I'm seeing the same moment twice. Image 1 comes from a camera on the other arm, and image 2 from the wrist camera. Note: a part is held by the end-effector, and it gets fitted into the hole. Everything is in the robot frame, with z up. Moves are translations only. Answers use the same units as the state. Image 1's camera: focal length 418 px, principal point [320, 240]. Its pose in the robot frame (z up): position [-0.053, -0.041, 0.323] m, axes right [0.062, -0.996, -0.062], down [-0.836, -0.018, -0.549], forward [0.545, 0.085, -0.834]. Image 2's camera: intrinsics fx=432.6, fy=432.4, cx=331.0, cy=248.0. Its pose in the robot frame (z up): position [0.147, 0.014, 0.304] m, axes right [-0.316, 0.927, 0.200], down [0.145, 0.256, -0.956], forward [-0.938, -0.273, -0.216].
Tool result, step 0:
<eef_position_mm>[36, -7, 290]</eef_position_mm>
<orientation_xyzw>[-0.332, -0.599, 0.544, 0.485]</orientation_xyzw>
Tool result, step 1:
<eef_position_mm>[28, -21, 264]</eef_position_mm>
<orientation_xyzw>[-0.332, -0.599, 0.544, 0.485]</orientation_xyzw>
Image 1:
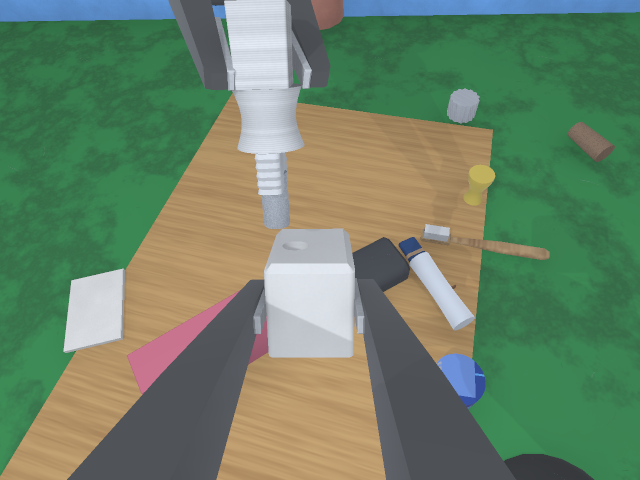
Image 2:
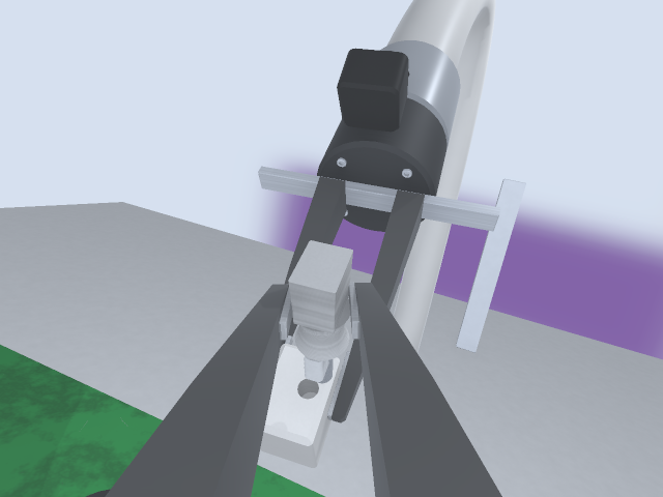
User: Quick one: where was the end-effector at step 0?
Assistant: [36, -7, 290]

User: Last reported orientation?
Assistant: [-0.332, -0.599, 0.544, 0.485]

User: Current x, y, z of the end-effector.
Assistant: [28, -21, 264]

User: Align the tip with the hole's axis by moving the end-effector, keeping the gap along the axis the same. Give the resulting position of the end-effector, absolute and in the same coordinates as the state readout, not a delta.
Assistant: [31, -25, 262]
